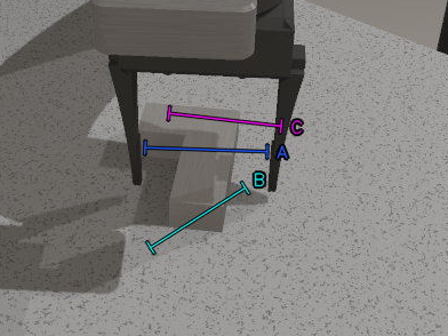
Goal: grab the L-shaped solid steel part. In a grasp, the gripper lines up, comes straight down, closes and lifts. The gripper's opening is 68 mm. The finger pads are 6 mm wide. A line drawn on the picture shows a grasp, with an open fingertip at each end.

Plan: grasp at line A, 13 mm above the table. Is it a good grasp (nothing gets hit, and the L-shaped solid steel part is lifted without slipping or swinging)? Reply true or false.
true
